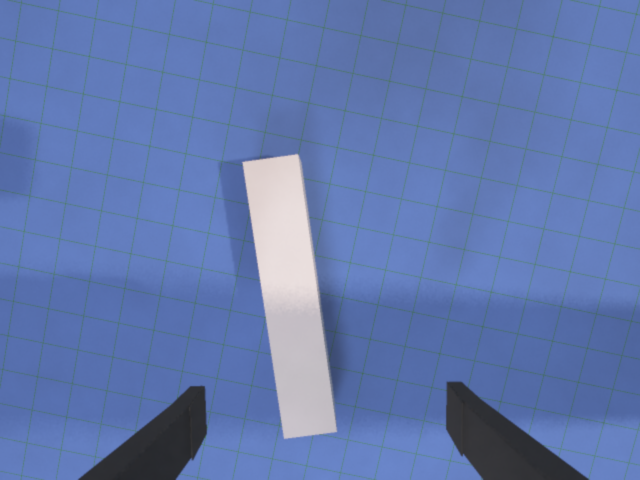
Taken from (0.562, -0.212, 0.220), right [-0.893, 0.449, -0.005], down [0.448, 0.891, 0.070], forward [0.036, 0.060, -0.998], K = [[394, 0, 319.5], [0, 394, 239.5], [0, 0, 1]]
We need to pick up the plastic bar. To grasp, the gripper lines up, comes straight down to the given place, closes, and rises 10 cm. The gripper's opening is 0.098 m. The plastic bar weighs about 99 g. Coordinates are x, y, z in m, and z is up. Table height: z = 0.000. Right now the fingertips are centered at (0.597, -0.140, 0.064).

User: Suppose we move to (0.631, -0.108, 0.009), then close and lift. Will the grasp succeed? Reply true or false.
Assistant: false

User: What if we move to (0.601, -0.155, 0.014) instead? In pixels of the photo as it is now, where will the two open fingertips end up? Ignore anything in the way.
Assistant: (214, 342) and (397, 338)

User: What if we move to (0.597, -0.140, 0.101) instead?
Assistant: (172, 466) and (482, 462)

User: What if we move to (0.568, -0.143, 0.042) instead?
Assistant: (272, 354) and (484, 350)

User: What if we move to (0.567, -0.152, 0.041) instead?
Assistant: (267, 334) and (478, 330)

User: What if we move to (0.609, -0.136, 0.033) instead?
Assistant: (206, 395) and (406, 392)

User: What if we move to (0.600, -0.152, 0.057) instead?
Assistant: (191, 380) and (421, 377)

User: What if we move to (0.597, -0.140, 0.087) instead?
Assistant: (187, 441) and (466, 436)

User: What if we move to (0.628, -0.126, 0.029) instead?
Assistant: (186, 425) and (381, 422)
